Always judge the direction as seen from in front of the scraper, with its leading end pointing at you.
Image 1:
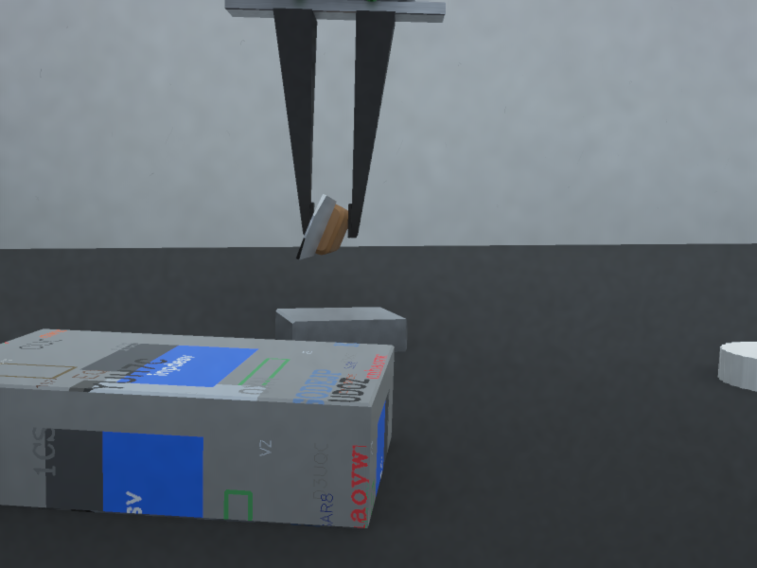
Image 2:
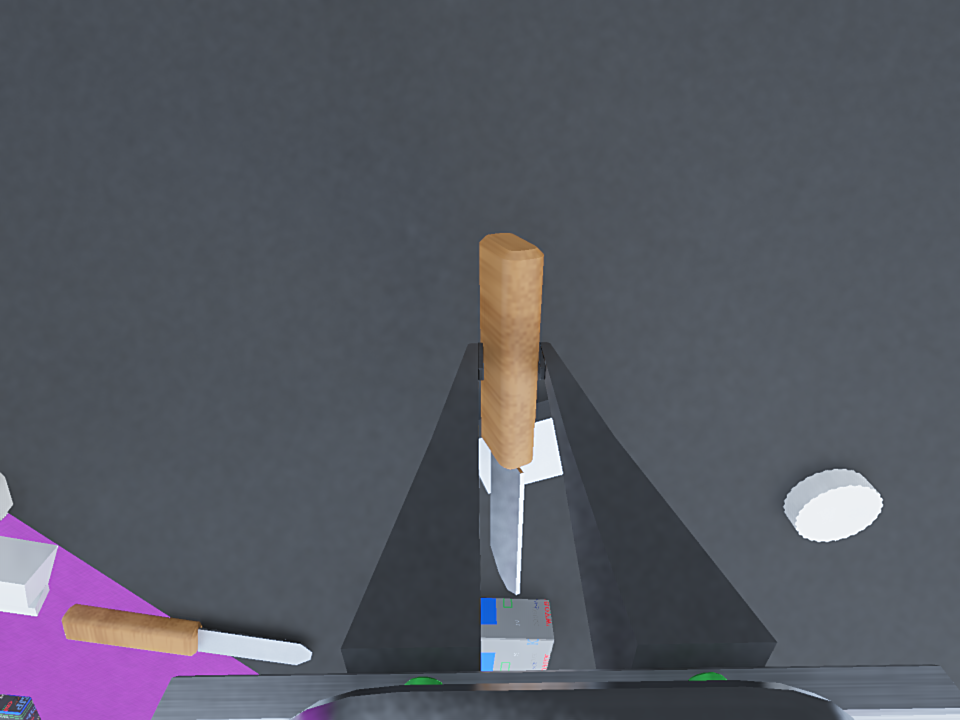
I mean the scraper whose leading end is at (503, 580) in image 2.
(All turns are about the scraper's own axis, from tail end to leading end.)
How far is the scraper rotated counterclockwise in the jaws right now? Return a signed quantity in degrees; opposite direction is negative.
-21

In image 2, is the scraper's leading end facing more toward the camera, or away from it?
Away
